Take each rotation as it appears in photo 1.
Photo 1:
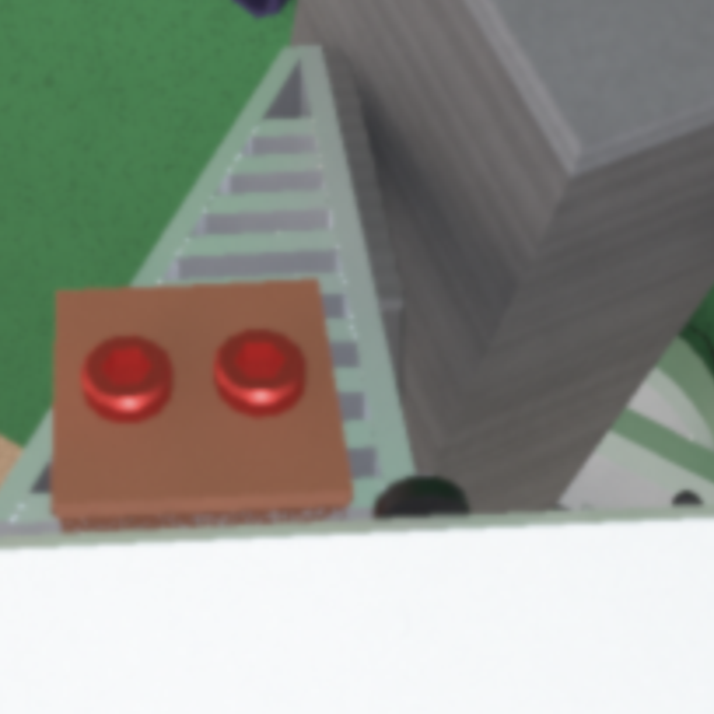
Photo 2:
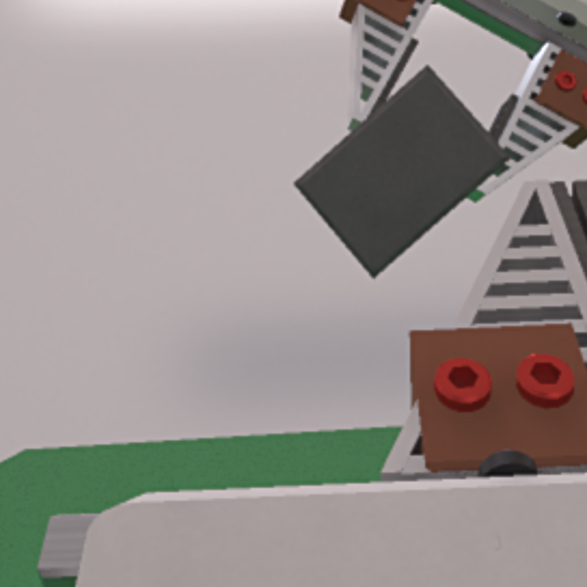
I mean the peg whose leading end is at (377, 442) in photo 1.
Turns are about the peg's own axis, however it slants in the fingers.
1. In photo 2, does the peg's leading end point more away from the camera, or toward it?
Toward

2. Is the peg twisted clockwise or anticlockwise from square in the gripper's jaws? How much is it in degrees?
Anticlockwise, 19 degrees

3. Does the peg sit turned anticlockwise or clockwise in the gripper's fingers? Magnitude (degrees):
Anticlockwise, 19 degrees
